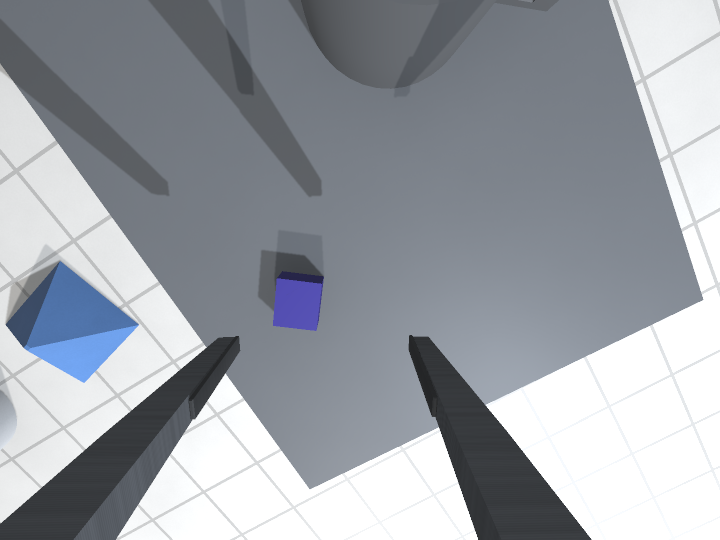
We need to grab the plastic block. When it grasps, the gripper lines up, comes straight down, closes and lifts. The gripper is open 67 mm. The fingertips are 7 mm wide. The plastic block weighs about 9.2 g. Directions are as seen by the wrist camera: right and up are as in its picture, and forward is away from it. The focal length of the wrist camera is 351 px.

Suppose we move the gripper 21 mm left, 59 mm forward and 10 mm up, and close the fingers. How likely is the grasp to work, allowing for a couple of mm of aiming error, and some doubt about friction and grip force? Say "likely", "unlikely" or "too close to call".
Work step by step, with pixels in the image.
Open fingertips: (237, 302) and (356, 302)
Their height above the table: 7 mm
Way in: clear.
The fingers overlap it by 8 mm from their tips.
Width at the pads: 24 mm
Once gripped, the pads press on it about 5° from head-on.
Weight: about 9.2 g
Center of mass: (299, 300), 2 mm horizontally from the middle of where it's gripped
The pads can hold that.
Answer: likely

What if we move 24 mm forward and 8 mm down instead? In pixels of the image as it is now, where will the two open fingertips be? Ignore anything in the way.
(257, 350) and (401, 350)

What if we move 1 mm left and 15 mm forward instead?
(249, 336) and (402, 335)

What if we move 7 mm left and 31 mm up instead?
(221, 264) and (390, 264)

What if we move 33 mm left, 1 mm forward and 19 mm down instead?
(159, 391) and (327, 389)

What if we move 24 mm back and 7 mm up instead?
(214, 337) and (418, 336)

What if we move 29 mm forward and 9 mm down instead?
(260, 350) and (400, 349)

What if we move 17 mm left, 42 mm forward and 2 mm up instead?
(235, 322) and (365, 322)
